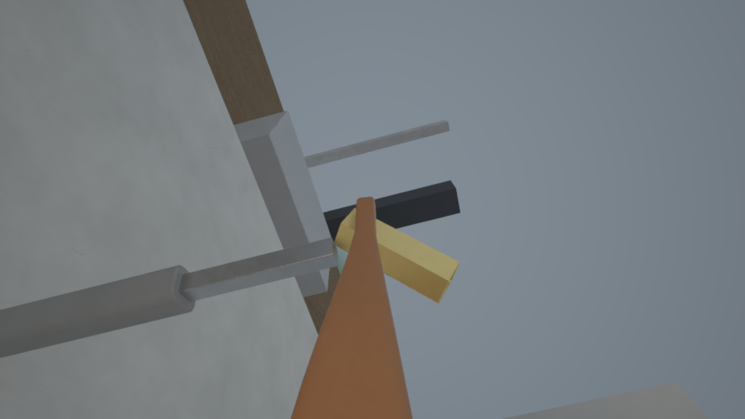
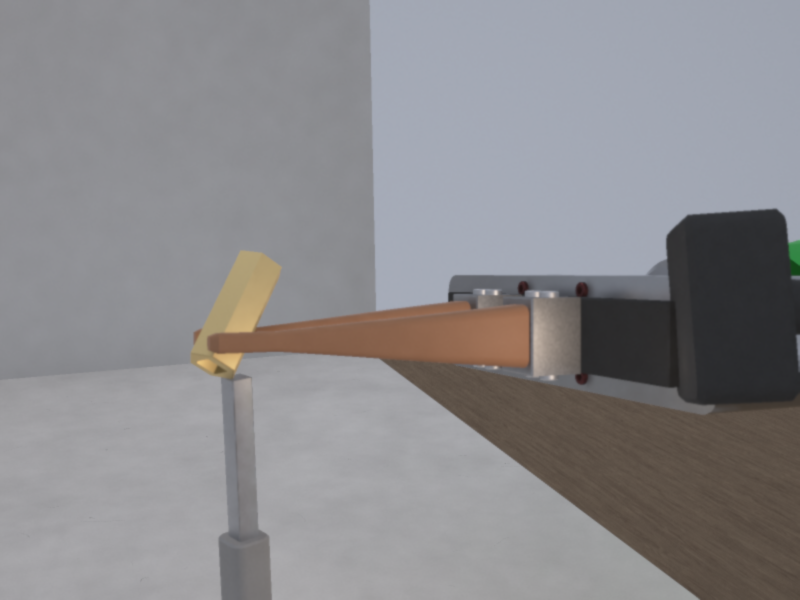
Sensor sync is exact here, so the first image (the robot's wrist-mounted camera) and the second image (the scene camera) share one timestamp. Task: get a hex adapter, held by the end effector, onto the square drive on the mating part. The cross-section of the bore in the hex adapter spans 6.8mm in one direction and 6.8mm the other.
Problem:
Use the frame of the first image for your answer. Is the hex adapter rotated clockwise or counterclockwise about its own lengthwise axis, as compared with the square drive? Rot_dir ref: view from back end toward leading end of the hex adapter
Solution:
clockwise
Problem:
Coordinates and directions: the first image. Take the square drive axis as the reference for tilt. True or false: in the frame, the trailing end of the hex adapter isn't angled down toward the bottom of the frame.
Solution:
False
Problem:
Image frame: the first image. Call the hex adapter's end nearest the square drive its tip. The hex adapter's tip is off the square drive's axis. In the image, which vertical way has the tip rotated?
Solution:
Up
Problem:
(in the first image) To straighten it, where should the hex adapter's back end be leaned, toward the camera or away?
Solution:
It should be leaned away from the camera.
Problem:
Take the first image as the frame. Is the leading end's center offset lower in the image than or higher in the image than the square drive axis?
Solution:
higher
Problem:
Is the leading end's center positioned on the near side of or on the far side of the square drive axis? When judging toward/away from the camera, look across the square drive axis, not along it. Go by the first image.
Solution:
far side
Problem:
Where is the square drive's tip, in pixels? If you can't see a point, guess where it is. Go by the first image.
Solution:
(335, 251)
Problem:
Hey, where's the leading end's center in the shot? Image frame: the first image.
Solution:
(346, 228)
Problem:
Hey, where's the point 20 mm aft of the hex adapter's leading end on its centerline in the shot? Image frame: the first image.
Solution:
(404, 259)
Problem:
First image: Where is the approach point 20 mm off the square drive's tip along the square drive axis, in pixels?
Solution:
(402, 235)
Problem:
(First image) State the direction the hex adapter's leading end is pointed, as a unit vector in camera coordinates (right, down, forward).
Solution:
[-0.85, -0.43, 0.31]
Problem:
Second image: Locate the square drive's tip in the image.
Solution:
(236, 377)
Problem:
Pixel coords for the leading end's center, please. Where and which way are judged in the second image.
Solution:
(211, 366)
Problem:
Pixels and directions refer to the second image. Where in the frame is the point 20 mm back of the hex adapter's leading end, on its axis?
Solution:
(240, 304)
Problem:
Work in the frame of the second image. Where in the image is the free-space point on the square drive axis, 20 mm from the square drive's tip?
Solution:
(233, 305)
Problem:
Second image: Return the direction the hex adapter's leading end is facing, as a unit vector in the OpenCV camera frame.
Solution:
[-0.31, 0.83, -0.46]
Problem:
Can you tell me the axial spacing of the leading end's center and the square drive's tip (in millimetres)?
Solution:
4.3
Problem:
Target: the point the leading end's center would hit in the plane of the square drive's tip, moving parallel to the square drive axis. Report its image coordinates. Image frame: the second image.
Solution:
(212, 382)
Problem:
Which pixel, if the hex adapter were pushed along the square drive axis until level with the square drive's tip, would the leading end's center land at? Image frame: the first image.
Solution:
(333, 231)
